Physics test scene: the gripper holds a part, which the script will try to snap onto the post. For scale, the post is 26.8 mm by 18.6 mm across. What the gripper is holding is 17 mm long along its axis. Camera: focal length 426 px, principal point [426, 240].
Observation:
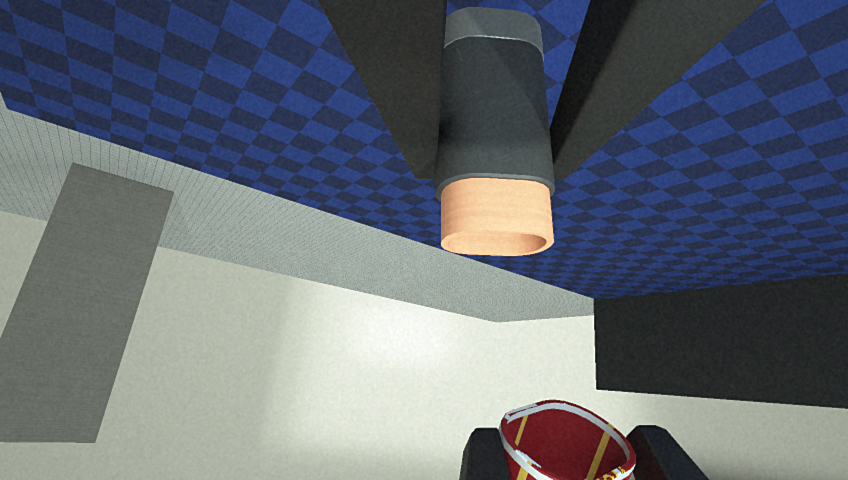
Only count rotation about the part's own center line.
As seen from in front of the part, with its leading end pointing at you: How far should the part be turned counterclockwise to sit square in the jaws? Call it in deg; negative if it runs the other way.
-29

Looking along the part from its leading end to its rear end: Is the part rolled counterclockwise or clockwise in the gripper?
Counterclockwise

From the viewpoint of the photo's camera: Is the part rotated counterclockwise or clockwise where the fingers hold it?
Counterclockwise
